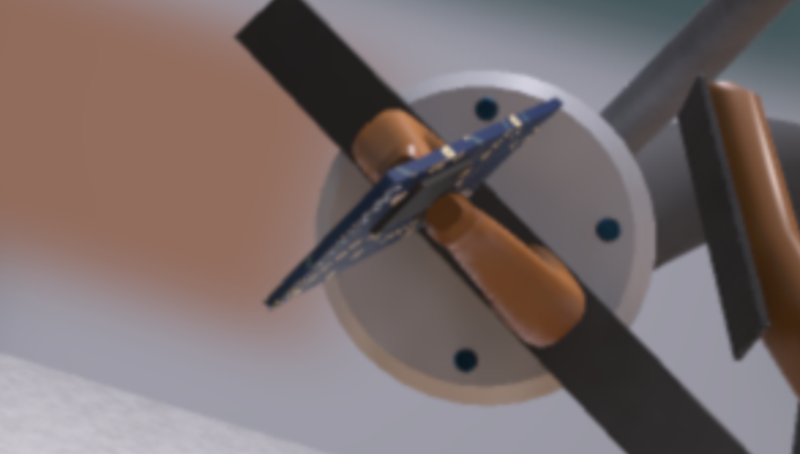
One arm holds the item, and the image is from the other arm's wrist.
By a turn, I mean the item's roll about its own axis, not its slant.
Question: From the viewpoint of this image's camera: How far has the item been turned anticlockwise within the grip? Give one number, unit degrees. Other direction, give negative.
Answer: -2.8
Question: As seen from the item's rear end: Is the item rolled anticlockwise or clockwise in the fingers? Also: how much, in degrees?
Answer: 2.8 deg anticlockwise
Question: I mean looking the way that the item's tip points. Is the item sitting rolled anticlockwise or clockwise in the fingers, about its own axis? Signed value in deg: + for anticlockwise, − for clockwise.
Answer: 2.8
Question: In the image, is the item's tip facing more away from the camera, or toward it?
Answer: toward
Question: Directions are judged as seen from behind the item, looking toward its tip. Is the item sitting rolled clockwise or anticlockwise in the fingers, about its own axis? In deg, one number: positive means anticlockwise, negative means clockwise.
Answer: 2.8
